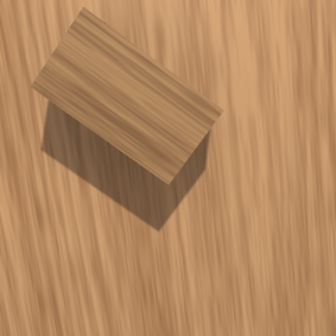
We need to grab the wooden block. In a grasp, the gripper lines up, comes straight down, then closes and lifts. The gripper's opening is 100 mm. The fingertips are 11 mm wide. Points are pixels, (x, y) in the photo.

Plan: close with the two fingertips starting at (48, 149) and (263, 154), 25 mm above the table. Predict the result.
It slips out as the fingers close.
